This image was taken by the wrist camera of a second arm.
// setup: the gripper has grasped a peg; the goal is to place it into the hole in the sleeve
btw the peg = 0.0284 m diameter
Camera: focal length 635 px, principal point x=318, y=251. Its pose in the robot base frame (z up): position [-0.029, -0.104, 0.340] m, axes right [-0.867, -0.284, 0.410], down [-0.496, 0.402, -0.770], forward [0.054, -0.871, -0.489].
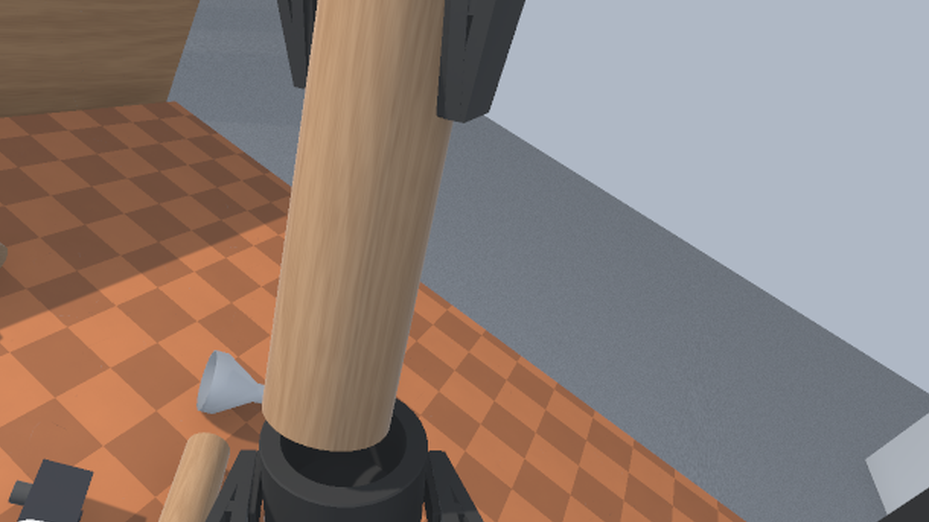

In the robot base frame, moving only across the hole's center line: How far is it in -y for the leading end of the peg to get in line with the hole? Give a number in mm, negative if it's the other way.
2
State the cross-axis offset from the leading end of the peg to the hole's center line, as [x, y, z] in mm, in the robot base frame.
[-3.1, -1.7, 1.6]
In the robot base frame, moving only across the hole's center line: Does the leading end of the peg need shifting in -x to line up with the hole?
Yes
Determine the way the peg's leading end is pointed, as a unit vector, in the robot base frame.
[-0.33, 0.17, -0.93]
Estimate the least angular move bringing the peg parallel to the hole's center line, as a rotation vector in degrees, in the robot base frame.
[-12, 6, 5]
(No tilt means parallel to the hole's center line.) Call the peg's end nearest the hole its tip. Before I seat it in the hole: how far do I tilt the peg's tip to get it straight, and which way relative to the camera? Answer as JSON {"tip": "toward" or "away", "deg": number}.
{"tip": "away", "deg": 11}
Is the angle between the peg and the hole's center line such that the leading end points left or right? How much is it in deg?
Left, 9°
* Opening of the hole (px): x=343, y=436
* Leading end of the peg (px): x=326, y=412
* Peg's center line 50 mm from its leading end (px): x=364, y=191
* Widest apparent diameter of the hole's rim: 127 px
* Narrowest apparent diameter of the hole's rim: 92 px
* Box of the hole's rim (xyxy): [279, 394, 406, 487]
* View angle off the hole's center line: 46°
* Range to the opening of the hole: 15.0 cm
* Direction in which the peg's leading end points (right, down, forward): [-0.15, 0.94, 0.29]
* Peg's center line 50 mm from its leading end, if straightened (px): x=324, y=203
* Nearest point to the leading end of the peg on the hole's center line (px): x=343, y=409
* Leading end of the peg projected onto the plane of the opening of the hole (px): x=326, y=439
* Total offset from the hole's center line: 4 mm
